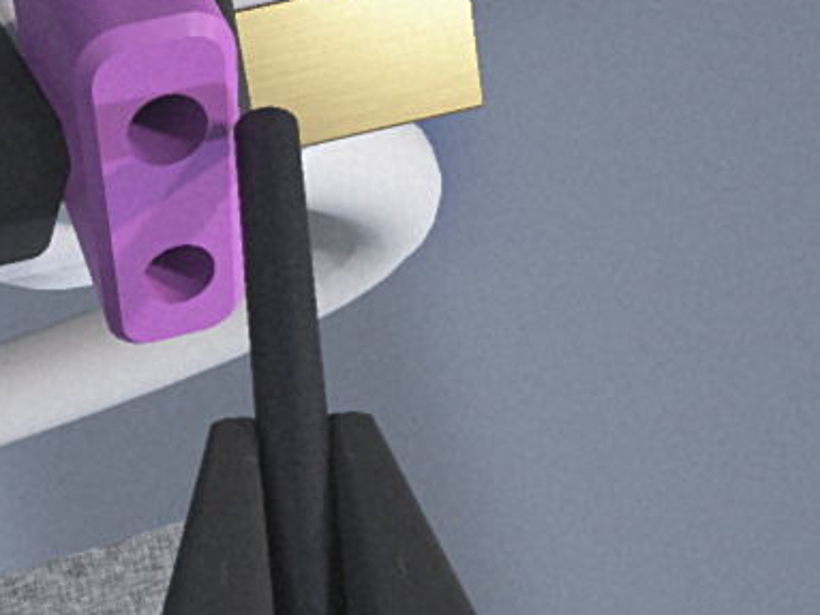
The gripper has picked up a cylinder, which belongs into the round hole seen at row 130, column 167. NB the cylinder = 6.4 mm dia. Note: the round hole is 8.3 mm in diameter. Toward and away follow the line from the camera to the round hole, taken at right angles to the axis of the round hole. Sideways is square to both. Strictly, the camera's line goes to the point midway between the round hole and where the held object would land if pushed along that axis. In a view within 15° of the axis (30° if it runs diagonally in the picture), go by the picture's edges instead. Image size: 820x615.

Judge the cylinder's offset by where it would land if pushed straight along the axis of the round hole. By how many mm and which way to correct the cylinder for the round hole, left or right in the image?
8.5 mm left
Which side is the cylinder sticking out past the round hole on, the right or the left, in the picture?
right
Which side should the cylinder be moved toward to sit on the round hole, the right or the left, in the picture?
left
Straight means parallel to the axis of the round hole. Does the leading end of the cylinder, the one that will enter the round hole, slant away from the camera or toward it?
toward
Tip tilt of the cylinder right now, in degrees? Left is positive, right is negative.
-18°
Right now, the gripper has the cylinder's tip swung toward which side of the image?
Right
